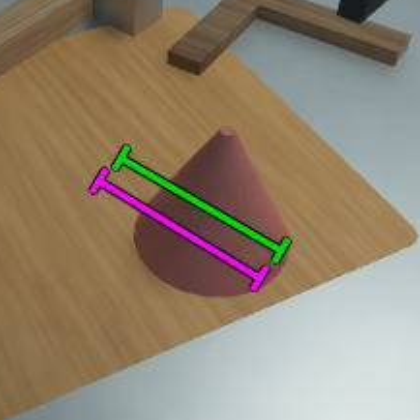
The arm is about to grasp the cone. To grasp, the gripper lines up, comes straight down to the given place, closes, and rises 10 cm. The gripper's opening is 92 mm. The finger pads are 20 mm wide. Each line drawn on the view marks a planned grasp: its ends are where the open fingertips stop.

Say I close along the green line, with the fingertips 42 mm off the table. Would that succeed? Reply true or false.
false
